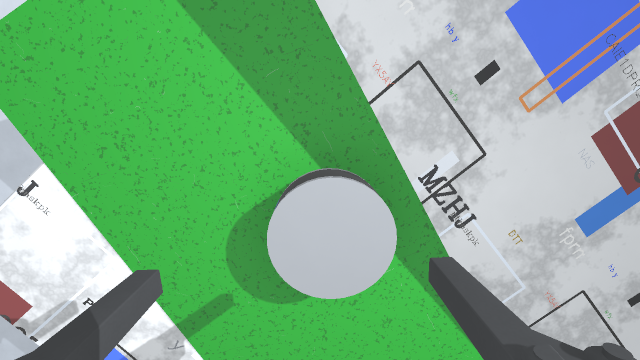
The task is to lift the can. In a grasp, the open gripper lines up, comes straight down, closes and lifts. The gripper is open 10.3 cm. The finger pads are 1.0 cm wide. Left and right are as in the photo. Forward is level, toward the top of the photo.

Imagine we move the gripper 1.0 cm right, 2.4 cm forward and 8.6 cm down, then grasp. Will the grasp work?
No

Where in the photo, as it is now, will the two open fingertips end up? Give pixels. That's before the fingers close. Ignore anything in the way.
[241, 176] and [395, 169]

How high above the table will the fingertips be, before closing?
2.1 cm
